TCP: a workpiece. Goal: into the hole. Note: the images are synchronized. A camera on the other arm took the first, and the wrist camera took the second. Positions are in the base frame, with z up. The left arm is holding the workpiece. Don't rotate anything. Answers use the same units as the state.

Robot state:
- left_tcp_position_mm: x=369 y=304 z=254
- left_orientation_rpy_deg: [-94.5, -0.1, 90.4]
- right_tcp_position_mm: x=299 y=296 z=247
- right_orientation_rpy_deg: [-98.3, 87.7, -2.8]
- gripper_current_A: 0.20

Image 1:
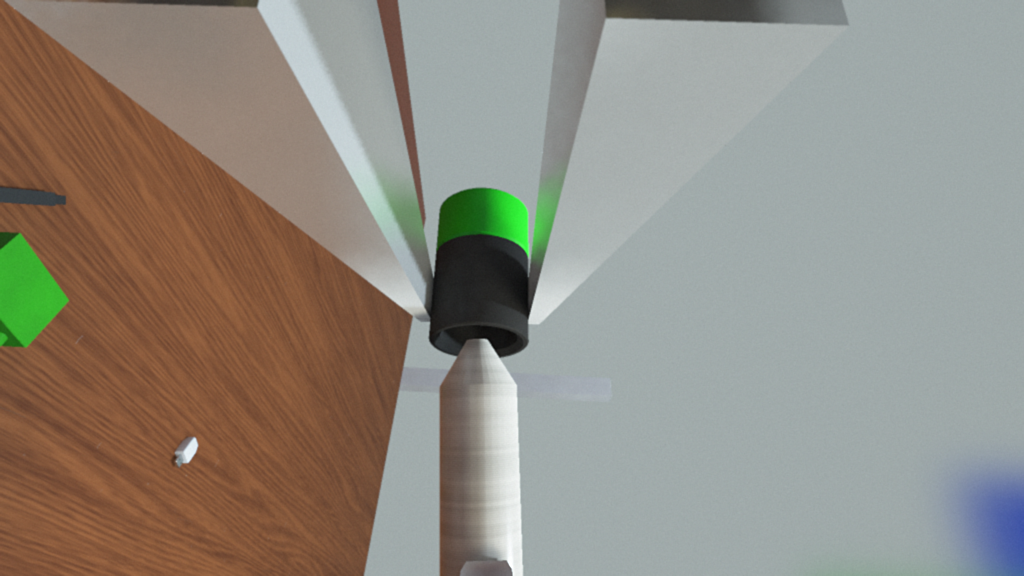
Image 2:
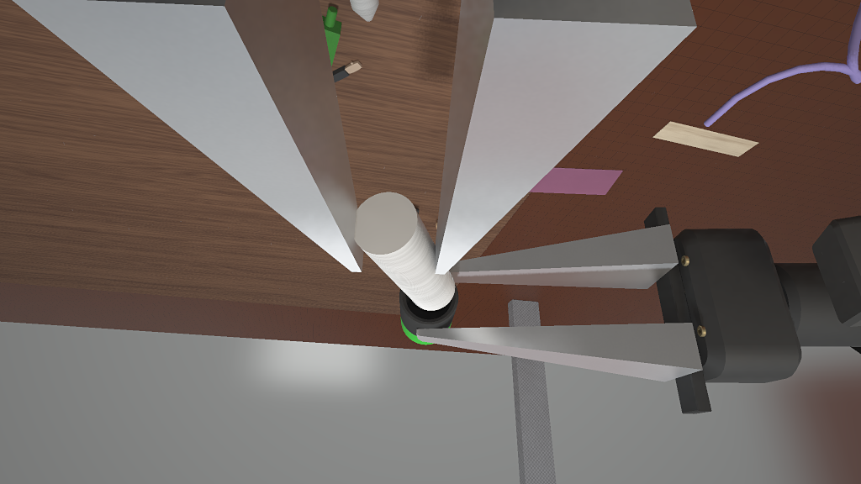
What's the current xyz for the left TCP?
x=369 y=304 z=254
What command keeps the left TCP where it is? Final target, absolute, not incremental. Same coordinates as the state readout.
x=369 y=304 z=254
